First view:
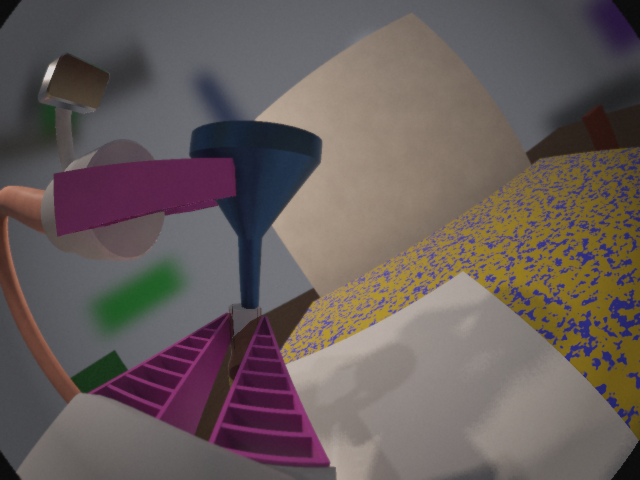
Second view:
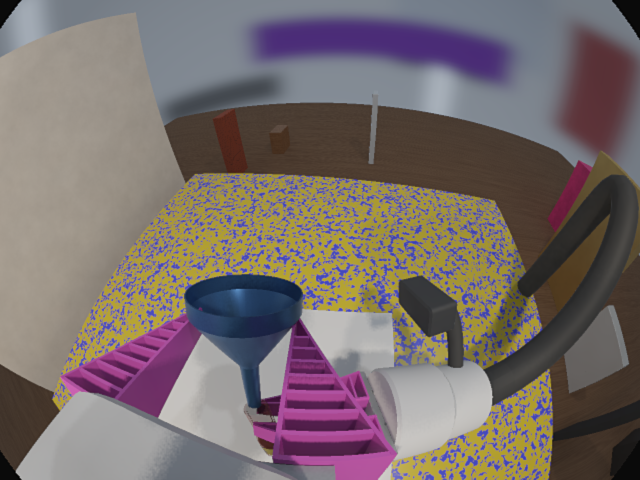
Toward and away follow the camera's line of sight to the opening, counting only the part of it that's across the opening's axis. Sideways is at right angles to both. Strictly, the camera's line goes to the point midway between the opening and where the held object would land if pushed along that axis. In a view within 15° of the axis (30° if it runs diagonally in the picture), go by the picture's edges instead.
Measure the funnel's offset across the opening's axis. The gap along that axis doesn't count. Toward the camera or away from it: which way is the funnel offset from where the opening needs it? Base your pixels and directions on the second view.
Away
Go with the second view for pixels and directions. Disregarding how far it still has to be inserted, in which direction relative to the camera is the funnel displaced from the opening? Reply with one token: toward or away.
away
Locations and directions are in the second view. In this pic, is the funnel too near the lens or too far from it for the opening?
Too far
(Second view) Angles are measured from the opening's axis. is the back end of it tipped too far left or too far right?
right
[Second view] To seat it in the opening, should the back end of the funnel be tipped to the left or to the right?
left
